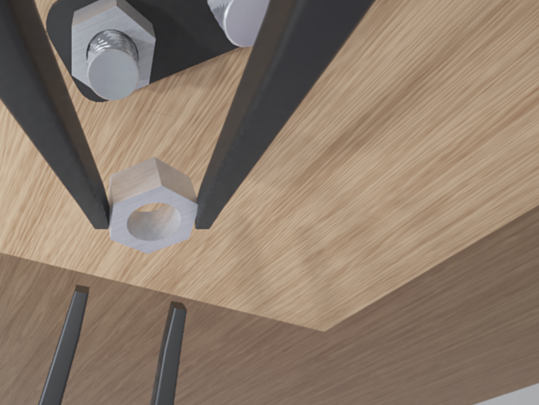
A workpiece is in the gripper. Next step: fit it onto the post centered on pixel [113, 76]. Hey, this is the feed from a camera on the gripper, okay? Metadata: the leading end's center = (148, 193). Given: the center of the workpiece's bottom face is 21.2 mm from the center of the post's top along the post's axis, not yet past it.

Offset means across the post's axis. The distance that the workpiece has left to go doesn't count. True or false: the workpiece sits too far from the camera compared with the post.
True
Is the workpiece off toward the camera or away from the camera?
away from the camera
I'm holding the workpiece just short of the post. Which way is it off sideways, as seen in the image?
Right.
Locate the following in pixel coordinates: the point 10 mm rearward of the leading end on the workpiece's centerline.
(151, 210)
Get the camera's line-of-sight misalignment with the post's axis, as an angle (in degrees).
25 degrees
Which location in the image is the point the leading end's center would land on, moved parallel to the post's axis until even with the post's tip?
(144, 162)
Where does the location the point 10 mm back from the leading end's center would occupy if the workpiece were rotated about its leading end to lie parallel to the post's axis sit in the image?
(149, 210)
